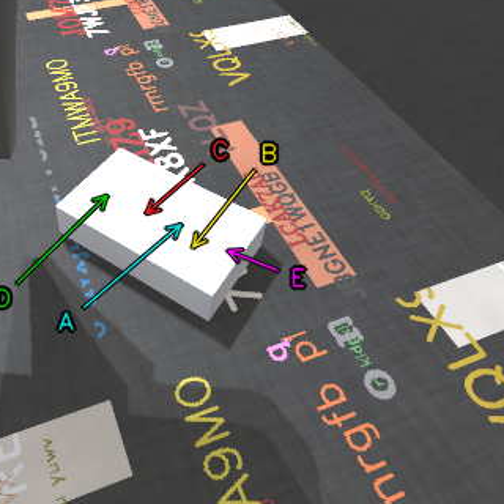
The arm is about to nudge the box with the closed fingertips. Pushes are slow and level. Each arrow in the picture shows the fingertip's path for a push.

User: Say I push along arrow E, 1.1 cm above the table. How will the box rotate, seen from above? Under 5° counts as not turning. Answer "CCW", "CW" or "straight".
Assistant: straight
